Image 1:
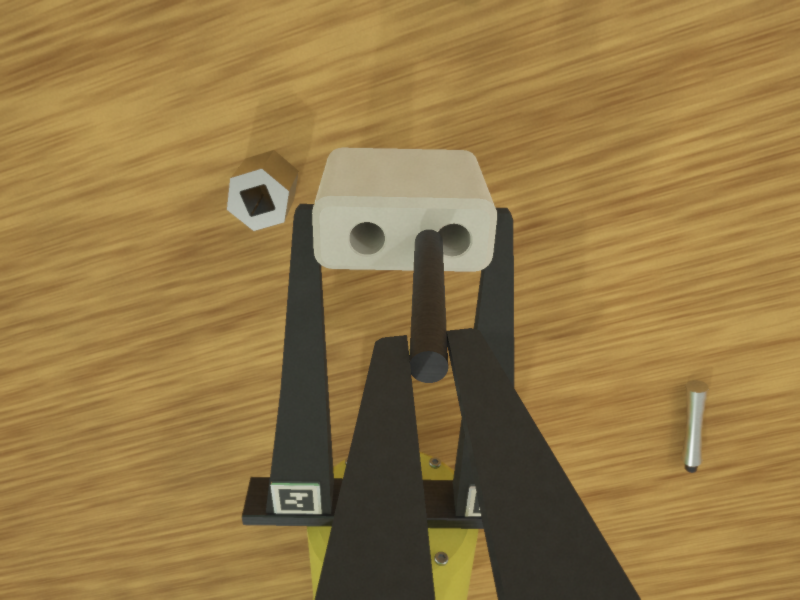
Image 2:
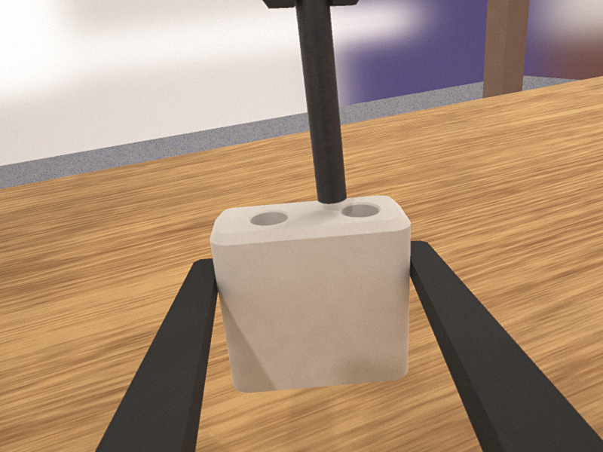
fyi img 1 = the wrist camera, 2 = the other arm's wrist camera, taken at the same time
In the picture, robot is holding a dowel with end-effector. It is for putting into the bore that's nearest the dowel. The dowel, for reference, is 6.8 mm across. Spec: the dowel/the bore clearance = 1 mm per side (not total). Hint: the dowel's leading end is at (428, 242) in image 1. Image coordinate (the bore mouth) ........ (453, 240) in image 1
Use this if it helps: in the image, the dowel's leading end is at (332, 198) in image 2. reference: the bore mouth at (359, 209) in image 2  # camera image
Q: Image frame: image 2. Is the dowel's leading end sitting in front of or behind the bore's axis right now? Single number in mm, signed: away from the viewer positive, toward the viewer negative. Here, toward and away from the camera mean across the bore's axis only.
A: 0
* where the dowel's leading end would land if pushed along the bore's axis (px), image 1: (428, 237)
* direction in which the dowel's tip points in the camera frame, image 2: [0.13, 0.91, 0.40]
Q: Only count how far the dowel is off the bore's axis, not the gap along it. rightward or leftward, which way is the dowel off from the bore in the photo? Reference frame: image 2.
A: leftward
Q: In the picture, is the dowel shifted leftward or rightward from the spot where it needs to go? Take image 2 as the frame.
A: It's shifted leftward.
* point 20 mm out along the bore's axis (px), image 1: (460, 278)
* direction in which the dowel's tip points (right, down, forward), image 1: [0.05, -0.50, 0.86]
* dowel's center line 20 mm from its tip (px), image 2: (323, 112)
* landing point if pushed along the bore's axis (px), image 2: (332, 210)
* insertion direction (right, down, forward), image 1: [0.00, -0.50, 0.87]
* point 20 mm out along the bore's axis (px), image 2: (357, 123)
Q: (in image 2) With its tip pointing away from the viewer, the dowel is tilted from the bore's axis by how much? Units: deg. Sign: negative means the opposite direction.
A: 1
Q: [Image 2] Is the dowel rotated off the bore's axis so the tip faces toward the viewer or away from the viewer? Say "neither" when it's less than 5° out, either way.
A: neither
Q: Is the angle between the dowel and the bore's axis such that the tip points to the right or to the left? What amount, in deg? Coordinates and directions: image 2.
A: 3° right
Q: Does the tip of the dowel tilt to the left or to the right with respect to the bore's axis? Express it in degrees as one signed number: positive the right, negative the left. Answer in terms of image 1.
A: 3
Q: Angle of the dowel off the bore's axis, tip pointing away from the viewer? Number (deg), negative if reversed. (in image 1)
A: 0
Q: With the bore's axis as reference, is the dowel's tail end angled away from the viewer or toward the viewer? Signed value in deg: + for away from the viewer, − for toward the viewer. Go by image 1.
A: 0
